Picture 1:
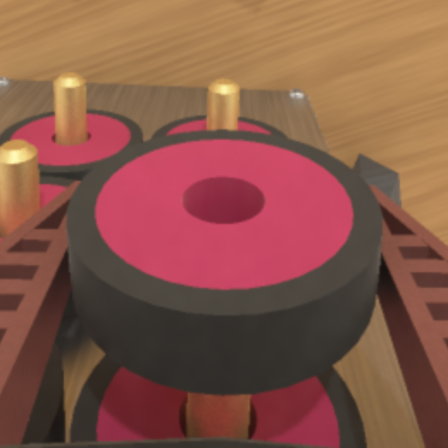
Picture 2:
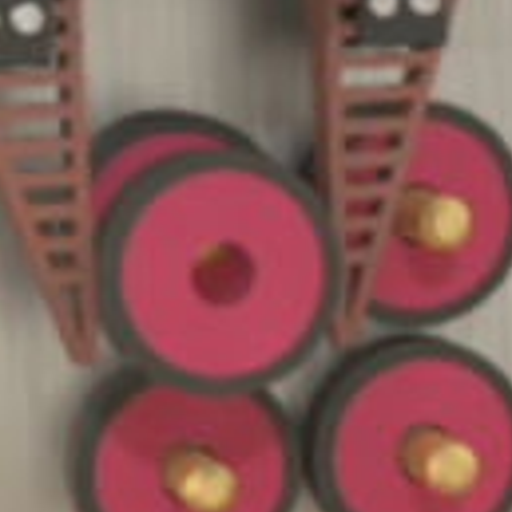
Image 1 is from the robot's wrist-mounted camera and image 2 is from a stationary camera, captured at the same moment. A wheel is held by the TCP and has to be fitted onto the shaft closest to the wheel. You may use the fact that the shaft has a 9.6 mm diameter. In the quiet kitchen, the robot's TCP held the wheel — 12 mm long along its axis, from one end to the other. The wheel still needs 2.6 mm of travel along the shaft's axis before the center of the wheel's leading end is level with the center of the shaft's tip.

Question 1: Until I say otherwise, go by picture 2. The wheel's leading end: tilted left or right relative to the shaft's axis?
left
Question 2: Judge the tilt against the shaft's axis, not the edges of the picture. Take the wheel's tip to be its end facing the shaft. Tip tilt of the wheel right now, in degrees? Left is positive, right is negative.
+2°
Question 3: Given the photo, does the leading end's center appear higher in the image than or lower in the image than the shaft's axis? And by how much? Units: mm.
lower, 4.9 mm
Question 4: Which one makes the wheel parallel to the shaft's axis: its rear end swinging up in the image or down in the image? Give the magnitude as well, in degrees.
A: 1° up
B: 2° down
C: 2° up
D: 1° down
B
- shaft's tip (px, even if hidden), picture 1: (223, 305)
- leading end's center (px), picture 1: (223, 268)
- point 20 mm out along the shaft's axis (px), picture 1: (228, 182)
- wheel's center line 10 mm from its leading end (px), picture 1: (223, 211)
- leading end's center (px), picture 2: (205, 268)
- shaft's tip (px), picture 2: (200, 240)
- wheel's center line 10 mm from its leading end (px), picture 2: (219, 273)
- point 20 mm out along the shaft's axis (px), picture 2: (225, 252)
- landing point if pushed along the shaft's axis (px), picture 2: (202, 267)
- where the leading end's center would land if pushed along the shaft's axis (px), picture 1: (222, 282)
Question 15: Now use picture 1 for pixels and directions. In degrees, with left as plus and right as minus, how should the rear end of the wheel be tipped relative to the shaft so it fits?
-2°
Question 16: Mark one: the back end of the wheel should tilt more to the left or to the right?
right
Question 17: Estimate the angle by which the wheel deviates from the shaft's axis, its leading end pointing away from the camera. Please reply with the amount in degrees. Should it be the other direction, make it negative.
2
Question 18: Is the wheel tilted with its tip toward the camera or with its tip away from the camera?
It's tilted 2° with its tip away from the camera.
